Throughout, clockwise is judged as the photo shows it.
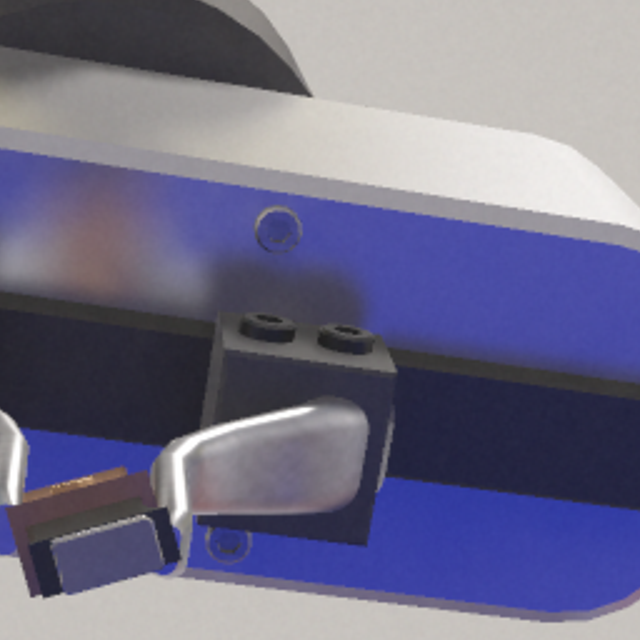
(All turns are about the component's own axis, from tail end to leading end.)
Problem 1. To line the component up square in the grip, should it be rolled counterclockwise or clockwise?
Clockwise
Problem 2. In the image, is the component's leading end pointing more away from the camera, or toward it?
Toward
